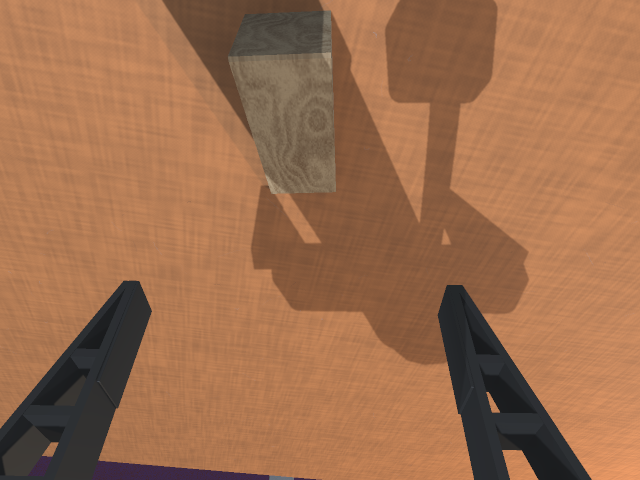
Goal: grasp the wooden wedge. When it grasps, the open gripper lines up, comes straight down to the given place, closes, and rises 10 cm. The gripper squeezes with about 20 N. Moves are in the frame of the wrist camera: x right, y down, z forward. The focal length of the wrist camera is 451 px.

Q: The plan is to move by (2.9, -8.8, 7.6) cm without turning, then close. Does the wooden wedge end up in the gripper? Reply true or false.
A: false
